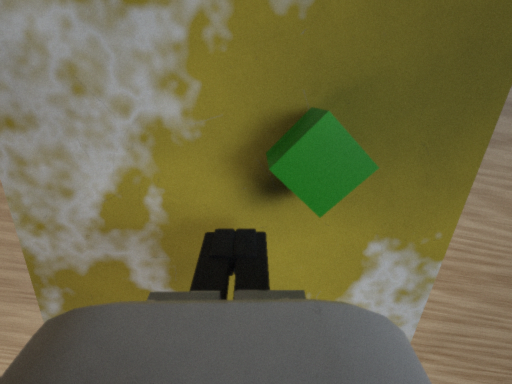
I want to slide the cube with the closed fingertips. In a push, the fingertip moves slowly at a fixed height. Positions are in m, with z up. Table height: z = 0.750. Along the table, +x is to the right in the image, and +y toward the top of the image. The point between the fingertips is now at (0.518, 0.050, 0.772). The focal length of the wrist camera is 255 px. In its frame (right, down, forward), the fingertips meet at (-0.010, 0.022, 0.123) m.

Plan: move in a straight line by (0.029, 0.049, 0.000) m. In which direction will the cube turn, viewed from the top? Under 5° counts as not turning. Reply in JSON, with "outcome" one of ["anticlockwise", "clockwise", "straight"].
{"outcome": "clockwise"}

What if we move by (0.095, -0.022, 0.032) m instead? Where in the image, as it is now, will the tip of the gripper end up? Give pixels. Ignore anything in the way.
(469, 327)

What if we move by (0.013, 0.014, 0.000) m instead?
(263, 210)

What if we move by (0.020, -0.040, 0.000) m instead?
(275, 302)

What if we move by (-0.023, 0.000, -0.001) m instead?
(188, 237)

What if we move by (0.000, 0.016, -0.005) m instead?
(235, 203)
